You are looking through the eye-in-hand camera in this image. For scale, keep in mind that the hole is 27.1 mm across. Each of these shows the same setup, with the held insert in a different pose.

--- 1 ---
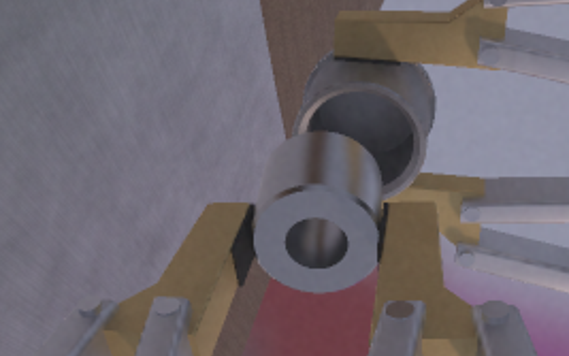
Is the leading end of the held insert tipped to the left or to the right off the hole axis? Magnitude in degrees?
6.4° left
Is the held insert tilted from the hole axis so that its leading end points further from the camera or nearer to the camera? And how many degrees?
1.0° nearer
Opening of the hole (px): (358, 145)
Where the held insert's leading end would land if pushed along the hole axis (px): (335, 142)

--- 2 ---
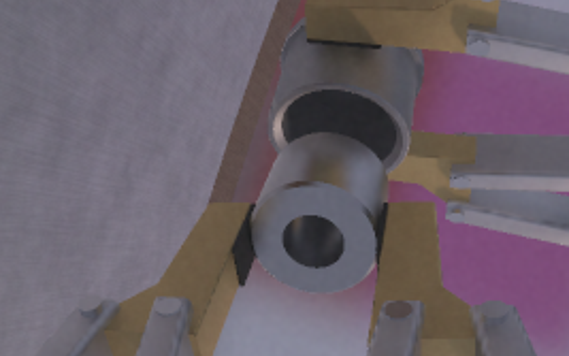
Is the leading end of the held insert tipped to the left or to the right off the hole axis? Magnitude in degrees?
3.0° right
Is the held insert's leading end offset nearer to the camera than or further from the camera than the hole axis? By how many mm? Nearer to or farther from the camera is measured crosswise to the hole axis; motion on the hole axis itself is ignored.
2.4 mm further
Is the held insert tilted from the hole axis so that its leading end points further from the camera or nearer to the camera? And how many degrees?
20.1° further
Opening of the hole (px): (337, 137)
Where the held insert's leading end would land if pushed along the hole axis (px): (337, 144)

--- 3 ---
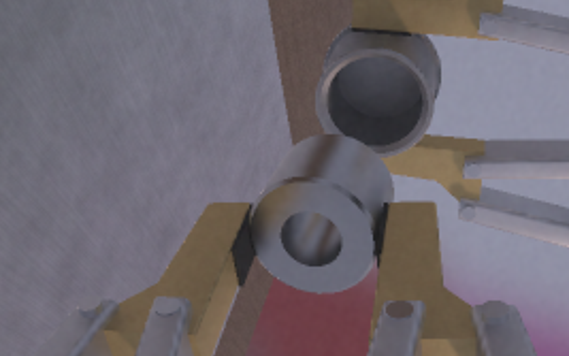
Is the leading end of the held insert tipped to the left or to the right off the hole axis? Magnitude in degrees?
4.6° right
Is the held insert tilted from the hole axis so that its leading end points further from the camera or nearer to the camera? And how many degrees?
1.3° further
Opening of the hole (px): (373, 104)
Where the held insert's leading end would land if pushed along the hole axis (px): (359, 104)

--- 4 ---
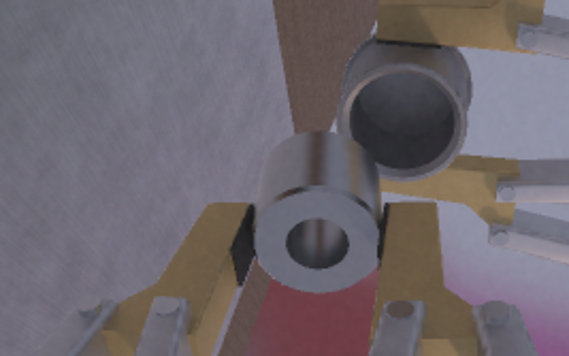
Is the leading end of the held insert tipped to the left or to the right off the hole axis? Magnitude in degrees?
8.0° left
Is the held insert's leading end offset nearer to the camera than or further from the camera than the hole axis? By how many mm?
4.9 mm further
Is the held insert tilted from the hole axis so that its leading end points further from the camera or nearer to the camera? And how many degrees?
1.5° nearer
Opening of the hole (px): (401, 125)
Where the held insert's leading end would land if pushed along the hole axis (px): (338, 127)
